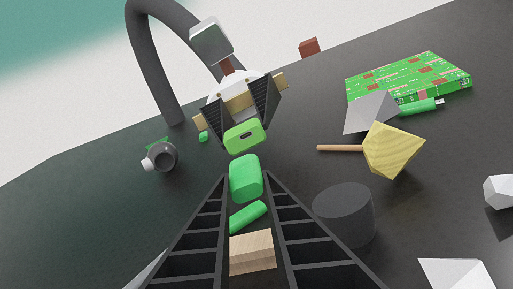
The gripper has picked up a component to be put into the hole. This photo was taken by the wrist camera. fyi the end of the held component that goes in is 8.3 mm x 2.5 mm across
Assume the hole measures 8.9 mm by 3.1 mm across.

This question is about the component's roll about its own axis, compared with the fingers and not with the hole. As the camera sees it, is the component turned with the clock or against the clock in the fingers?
against

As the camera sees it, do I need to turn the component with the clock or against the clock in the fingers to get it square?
with

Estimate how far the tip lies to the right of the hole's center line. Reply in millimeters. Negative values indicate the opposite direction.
-3

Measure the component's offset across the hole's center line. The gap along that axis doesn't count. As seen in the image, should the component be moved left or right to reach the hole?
Right

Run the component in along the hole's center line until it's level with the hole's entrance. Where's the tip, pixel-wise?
(240, 121)

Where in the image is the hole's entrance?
(246, 135)

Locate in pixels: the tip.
(243, 157)

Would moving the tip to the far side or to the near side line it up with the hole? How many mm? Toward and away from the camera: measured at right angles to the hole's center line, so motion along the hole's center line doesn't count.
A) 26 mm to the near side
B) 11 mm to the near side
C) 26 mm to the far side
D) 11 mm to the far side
D

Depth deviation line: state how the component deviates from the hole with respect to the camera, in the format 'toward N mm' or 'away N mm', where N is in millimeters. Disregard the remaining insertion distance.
toward 11 mm

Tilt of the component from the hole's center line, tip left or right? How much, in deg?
0 degrees

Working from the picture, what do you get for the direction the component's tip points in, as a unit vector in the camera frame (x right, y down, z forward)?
[-0.08, -0.34, 0.94]

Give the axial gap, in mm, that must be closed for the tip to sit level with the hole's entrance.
68 mm

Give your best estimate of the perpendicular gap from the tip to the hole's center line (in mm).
11
